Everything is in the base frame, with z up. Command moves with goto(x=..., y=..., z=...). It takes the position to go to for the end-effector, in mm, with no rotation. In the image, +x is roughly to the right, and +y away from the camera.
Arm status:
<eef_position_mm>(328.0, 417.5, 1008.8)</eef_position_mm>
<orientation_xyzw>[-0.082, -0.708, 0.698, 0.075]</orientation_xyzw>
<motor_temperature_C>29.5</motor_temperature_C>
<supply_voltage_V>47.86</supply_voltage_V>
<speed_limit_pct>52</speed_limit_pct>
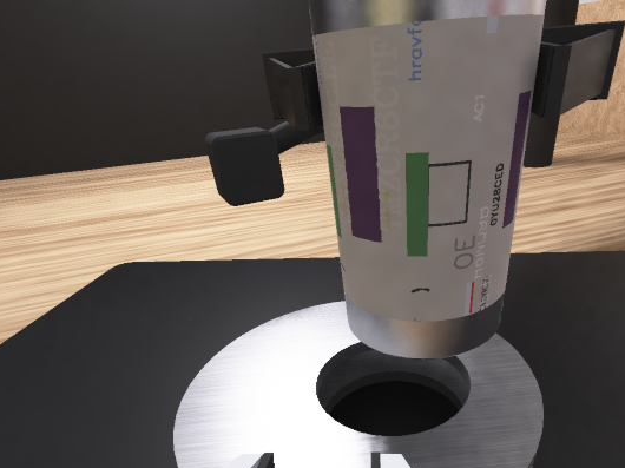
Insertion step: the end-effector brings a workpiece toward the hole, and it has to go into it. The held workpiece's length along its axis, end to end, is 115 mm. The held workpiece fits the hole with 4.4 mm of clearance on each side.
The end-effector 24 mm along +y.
goto(x=328.0, y=441.5, z=1008.8)

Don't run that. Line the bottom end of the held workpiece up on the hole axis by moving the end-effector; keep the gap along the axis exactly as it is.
goto(x=316.2, y=419.9, z=1008.8)
